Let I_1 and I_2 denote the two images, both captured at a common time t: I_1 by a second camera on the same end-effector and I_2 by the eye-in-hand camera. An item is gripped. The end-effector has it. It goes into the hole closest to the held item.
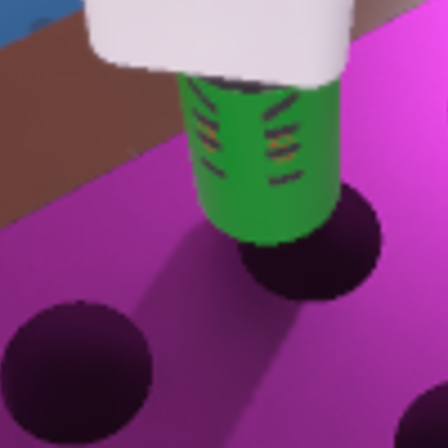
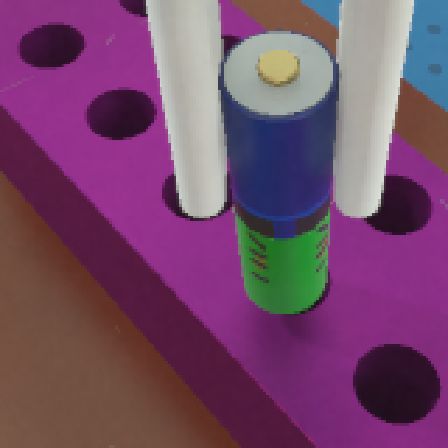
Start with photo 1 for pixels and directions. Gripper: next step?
Tilt the item's upper end 4 degrees right and 3 degrees towards the camera, pivoting on its leading end. Move the item 4.4 mm right and 1.7 mm towards the camera. Then push it straight in.
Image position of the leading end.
x=268, y=182
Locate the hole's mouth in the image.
x=309, y=236
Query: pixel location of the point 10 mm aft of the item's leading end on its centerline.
x=263, y=124
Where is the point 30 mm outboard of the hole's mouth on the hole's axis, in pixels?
x=324, y=69
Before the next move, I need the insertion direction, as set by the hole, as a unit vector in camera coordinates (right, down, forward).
[0.00, 0.52, 0.85]
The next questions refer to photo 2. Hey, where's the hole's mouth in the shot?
x=290, y=279
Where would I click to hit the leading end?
x=284, y=277
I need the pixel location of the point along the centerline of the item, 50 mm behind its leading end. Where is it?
x=278, y=71
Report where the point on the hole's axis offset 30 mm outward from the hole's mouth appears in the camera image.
x=297, y=173
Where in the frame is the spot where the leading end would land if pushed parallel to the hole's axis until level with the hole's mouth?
x=283, y=300
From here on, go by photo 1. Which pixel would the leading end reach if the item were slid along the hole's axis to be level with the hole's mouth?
x=267, y=219
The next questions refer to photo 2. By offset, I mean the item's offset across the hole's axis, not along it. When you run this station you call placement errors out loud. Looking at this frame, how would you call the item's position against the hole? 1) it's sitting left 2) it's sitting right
1
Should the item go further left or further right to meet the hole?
right
